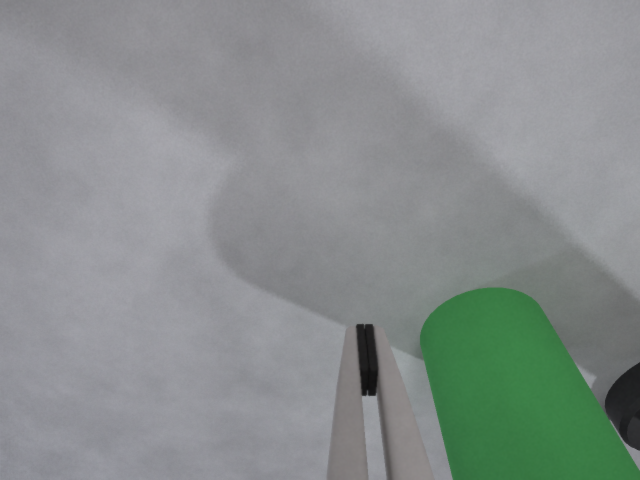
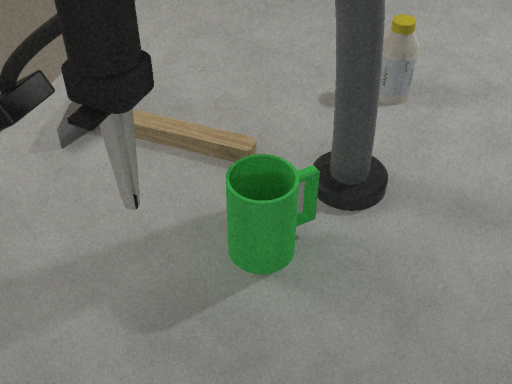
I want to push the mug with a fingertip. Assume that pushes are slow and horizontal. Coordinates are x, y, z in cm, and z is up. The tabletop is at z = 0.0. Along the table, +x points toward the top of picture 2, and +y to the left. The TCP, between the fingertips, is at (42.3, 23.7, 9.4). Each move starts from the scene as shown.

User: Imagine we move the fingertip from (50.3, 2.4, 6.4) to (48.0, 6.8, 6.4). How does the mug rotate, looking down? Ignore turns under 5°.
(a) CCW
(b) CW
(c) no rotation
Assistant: c

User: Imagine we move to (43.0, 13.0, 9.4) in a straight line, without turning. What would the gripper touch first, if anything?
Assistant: The mug

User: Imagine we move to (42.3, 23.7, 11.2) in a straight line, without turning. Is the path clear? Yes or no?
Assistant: Yes
